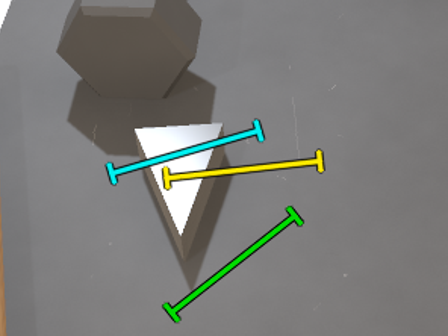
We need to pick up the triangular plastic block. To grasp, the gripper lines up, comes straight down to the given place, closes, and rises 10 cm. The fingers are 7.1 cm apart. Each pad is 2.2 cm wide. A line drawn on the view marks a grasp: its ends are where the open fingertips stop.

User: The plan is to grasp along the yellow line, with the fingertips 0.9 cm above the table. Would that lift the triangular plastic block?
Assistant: No
